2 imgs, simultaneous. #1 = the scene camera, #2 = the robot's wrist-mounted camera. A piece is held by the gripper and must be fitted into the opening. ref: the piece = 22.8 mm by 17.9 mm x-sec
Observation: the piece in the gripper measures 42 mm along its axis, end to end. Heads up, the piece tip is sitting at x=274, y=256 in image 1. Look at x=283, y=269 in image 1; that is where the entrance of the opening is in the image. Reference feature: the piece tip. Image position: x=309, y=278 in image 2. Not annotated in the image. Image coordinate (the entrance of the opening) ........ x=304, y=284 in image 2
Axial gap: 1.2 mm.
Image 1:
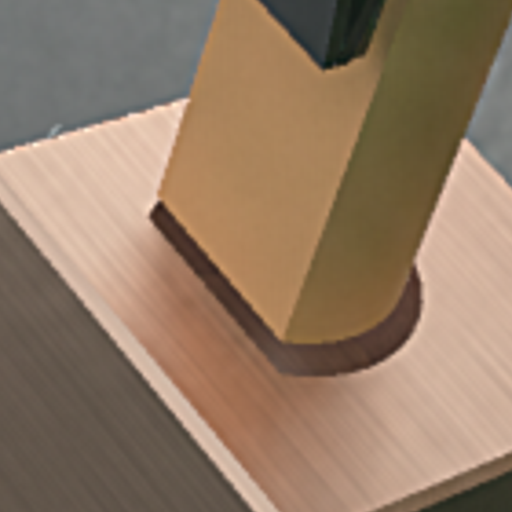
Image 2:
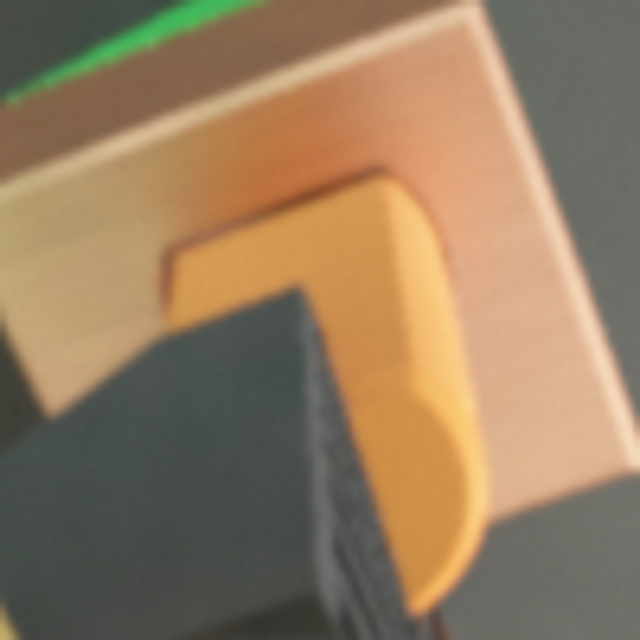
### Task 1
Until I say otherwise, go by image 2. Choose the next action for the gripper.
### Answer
Shift the piece 1 mm to the far side. Then push it straight in.
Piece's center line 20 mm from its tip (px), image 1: x=336, y=86
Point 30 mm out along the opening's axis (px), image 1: x=378, y=9
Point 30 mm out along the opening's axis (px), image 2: x=307, y=430
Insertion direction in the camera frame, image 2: [0.01, -0.46, 0.89]
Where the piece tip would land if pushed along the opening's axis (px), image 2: x=309, y=273
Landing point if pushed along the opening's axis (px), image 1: x=271, y=266
